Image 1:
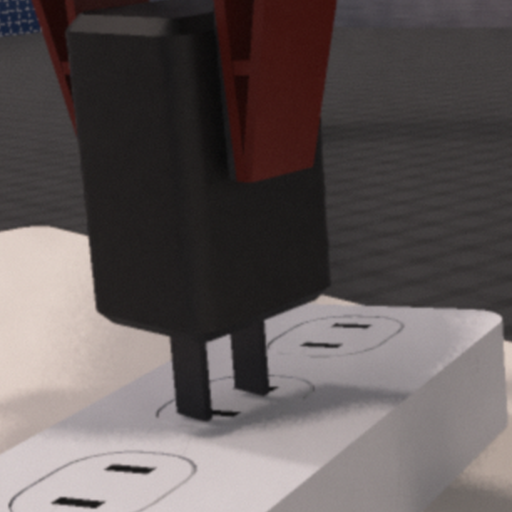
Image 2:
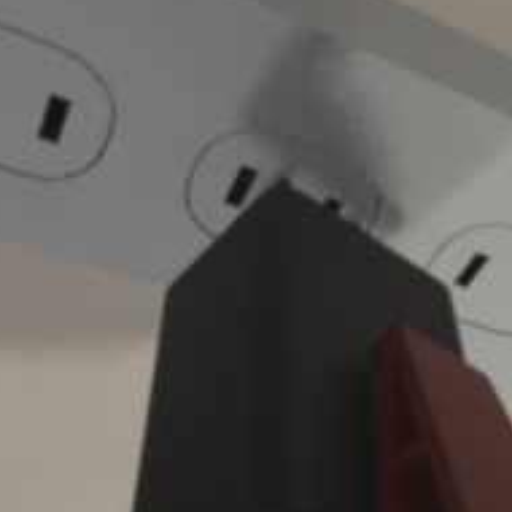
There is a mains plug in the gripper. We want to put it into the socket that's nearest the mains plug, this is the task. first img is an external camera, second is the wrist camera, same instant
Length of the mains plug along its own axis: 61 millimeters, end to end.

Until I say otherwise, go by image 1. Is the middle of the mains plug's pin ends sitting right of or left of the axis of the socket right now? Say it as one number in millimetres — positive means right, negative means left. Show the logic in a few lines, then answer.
Leading end at [224, 404], socket at [236, 400]
Gap along the axis ≈ 0.5 mm
Pushed straight in, it lands at [224, 407]
Its miss has a component of 12.6 px left
Scale that way ≈ 6.43 px/mm
Offset = 12.6 / 6.43 = 2.0 mm
=> -2.0
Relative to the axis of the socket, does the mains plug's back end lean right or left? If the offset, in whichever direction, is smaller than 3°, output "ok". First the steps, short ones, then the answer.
Leading end at [224, 404]
50 mm back along its center line: [197, 83]
If it were straight, that would be at [191, 81]
The difference has a component of 5.6 px right
At about 6.86 px/mm, that's 5.6 / 6.86 = 0.8 mm
Its back end leans asin(0.8 / 50) = 1° that way, so its leading end points left
=> ok
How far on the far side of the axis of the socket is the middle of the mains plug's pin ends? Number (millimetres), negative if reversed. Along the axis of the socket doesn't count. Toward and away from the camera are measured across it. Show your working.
Image 1: leading end at [224, 404], socket at [236, 400]
Image 2: leading end at [308, 214], socket at [283, 202]
Let g be the gap along the axis, d the offset away from image 1's camera, and s the offset to the right in image 1
s ≈ -2.0 mm
In image 1 it looks -0.5 mm out along the axis: 0.95 g + 0.3 d = -0.5
In image 2 it looks 3.6 mm across the axis (right is positive): -0.98 d - 0.2 s = 3.6
Solving: g = 0.5 mm, d = -3.3 mm
=> -3.3
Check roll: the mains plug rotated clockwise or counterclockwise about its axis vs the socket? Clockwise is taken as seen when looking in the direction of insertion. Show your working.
Across its leading end, its midline runs from [191, 419] to [255, 391]
Matched to the socket, that would run from [201, 421] to [245, 389]
So it's rolled about 16° clockwise
=> clockwise
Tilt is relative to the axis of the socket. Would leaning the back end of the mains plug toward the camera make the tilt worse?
Yes
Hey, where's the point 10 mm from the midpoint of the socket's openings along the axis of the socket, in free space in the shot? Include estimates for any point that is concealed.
[230, 338]
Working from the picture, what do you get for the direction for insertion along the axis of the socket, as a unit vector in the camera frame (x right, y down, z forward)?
[0.08, 0.97, 0.23]
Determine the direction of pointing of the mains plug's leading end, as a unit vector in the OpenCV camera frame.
[0.06, 0.96, 0.29]
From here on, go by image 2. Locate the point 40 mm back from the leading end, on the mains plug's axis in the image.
[318, 443]
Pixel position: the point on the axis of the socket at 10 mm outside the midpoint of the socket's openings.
[279, 249]
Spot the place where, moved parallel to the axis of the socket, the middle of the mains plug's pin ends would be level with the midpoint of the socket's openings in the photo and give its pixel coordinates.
[308, 211]
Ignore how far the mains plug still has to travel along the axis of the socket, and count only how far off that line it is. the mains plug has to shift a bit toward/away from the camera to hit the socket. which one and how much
toward, 1.3 mm
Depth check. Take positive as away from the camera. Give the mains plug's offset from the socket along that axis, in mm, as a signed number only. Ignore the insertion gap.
+1.3
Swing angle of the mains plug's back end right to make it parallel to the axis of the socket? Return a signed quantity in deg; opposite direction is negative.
-3
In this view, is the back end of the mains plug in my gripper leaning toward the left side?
No
